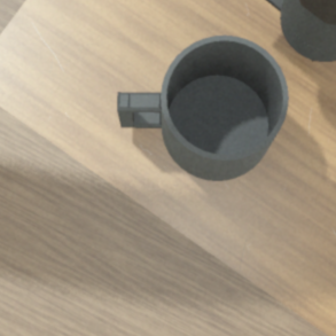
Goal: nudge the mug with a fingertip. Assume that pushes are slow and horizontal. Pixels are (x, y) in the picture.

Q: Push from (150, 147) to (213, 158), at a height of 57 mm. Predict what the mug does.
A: It slides, and turns counterclockwise by about 30° (seen from above).
